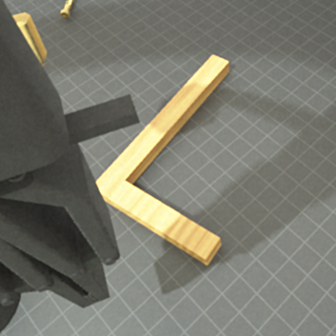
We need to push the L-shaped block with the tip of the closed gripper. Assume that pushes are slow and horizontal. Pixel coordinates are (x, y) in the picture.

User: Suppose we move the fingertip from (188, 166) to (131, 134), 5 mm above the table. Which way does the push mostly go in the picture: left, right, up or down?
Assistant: left

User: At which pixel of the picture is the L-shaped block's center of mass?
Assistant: (166, 153)

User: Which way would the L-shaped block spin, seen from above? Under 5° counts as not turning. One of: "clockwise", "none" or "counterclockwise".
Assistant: none
